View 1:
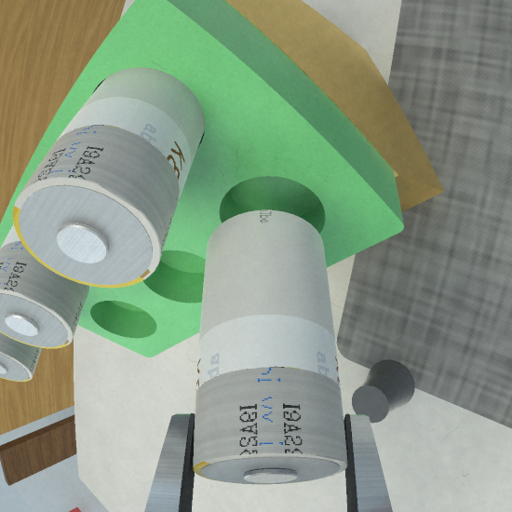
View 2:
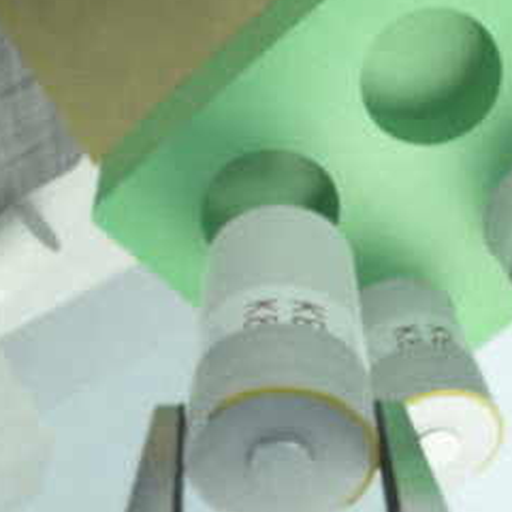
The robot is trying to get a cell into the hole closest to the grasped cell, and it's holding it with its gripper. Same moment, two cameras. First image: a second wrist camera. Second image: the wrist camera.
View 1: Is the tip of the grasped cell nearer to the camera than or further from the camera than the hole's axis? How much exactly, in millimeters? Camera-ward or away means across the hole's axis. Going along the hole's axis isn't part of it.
4.2 mm nearer
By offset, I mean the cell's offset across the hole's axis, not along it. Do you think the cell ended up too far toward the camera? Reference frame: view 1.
Yes
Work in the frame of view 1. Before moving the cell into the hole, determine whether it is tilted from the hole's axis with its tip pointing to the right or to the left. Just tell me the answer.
left
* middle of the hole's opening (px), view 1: (272,217)
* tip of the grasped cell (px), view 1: (265,251)
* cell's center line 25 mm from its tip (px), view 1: (266,327)
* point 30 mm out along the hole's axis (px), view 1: (263,293)
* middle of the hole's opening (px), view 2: (270,213)
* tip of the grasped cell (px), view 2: (279,269)
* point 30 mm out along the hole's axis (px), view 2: (283,281)
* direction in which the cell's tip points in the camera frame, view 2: [-0.01, -0.54, 0.84]
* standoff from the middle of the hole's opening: 18.5 mm
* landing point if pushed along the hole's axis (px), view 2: (271,229)
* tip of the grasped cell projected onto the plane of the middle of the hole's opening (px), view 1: (270,207)
